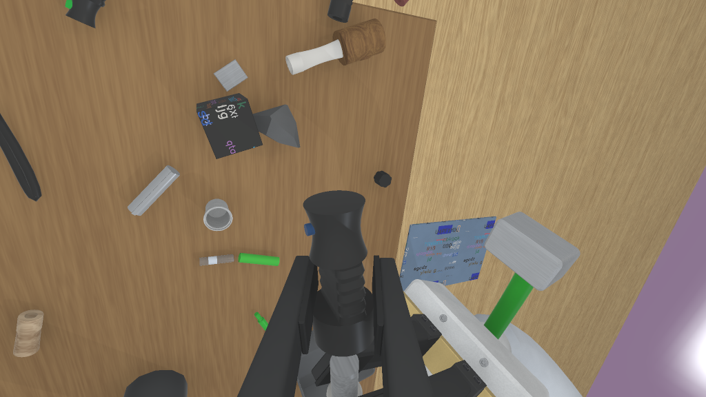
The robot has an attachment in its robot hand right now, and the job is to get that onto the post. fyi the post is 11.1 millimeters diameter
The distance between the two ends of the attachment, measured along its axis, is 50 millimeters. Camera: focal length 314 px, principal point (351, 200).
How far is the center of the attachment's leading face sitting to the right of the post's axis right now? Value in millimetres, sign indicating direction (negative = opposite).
0.2
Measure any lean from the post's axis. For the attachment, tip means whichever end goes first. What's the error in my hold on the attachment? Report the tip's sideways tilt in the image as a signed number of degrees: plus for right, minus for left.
3.4°
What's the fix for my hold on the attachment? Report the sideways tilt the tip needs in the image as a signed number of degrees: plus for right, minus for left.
-3.4°
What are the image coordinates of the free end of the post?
(344, 362)
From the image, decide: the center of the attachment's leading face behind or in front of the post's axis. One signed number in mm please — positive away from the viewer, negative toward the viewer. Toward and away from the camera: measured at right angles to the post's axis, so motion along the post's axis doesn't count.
1.8
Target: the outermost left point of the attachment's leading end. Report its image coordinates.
(314, 333)
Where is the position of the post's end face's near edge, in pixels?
(344, 376)
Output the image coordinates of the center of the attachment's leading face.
(344, 331)
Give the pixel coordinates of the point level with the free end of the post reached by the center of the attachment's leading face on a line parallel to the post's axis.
(344, 357)
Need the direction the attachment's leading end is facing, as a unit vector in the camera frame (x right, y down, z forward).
[0.05, 0.92, 0.39]
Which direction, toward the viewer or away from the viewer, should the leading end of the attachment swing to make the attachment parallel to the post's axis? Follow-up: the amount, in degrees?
Away, 10.0°
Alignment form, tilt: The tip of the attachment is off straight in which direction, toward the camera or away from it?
The tip is off straight by 10.0° toward the camera.
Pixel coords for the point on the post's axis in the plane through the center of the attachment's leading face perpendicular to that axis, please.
(344, 336)
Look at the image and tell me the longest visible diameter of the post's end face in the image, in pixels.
29 px
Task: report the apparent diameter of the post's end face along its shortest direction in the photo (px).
28 px
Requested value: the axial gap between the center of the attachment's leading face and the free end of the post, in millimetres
16.4 mm
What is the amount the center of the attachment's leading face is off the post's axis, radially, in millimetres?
1.8 mm
